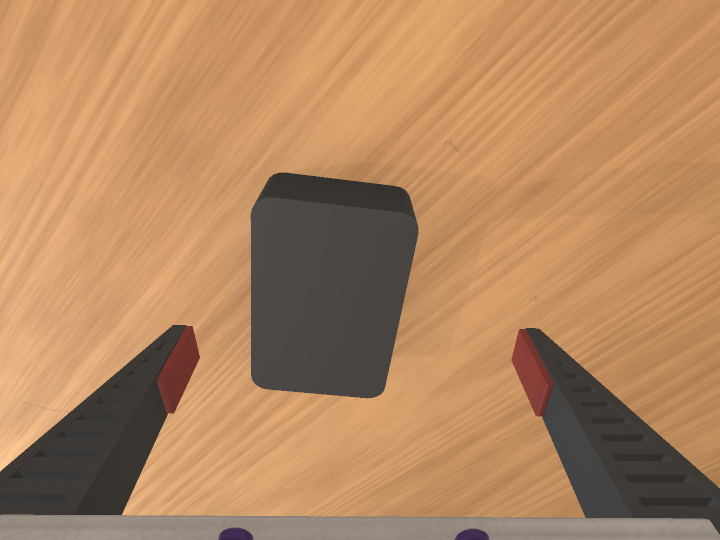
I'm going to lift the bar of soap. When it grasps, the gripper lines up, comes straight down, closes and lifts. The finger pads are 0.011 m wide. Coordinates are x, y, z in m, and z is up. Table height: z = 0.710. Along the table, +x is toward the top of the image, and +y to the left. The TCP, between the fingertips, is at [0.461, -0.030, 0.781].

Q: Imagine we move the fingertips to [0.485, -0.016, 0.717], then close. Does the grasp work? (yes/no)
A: no

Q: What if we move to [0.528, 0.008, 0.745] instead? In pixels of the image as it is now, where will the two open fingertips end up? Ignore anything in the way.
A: [47, 54] and [373, 58]

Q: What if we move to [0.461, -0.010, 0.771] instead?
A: [139, 319] and [435, 321]
